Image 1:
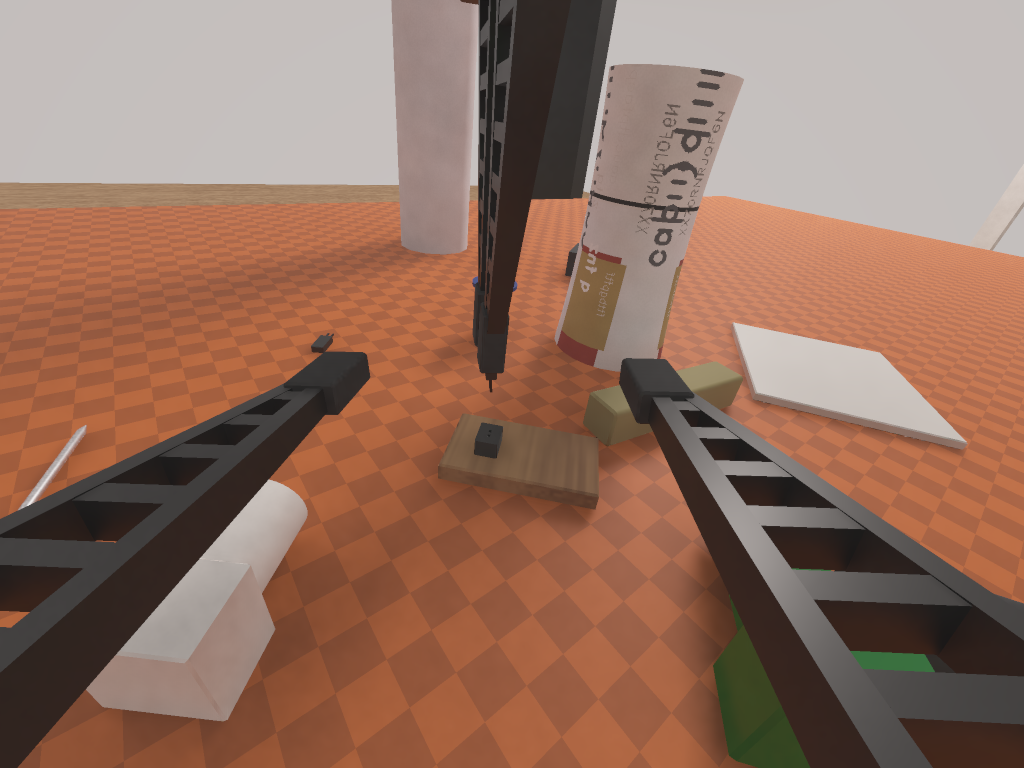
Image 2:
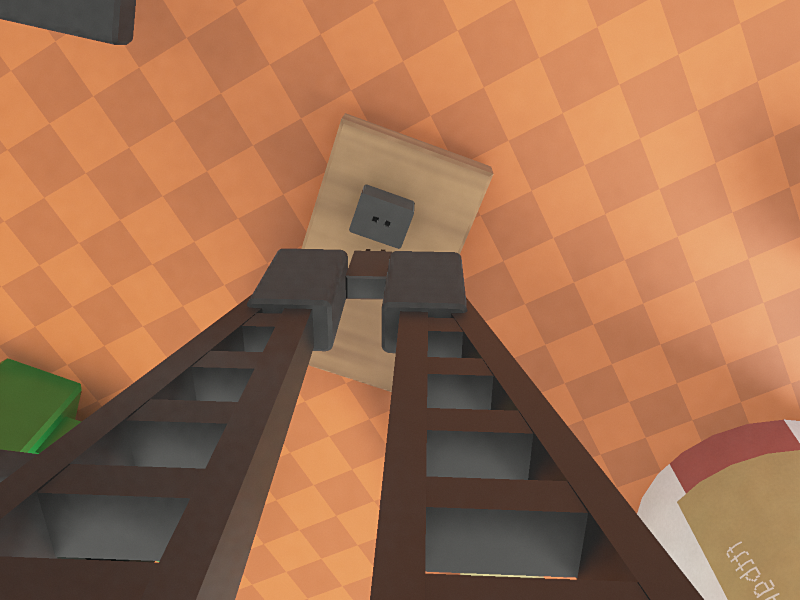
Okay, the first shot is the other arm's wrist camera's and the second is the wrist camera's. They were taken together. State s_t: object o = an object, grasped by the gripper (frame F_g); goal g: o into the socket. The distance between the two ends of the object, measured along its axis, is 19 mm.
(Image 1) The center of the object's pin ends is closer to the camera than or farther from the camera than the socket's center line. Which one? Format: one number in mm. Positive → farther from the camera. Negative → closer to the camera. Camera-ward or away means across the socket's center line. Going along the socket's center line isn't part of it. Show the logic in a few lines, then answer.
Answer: Image 1: leading end at (490, 389), socket at (489, 433)
Image 2: leading end at (375, 251), socket at (381, 221)
Let g be the gap along the axis, d the offset away from image 1's camera, and s the offset to the right in image 1
s ≈ -1.0 mm
In image 1 it looks 14.6 mm out along the axis: 0.78 g + 0.63 d = 14.6
In image 2 it looks 0.2 mm across the axis (right is positive): 1.0 d + 0.04 s = 0.2
Solving: g = 18.5 mm, d = 0.2 mm
Answer: 0.2
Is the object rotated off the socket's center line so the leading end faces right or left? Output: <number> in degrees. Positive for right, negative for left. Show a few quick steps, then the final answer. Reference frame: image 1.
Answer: Leading end at (490, 389)
10 mm back along its center line: (490, 364)
If it were straight, that would be at (492, 364)
The difference has a component of 2.5 px left
At about 3.07 px/mm, that's 2.5 / 3.07 = 0.8 mm
Its rear end leans asin(0.8 / 10) = 5° that way, so its leading end points right
Answer: 5
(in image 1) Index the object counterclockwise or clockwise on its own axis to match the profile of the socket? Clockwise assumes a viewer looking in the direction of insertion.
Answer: Clockwise
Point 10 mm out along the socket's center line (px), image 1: (491, 411)
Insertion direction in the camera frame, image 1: [-0.10, 0.84, 0.54]
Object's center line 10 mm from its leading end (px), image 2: (371, 269)
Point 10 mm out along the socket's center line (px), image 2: (377, 239)
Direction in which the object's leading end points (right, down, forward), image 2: [0.04, -0.35, 0.94]
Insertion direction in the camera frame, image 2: [0.04, -0.42, 0.90]
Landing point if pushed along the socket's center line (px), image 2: (383, 217)
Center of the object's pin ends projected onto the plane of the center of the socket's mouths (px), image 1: (486, 432)
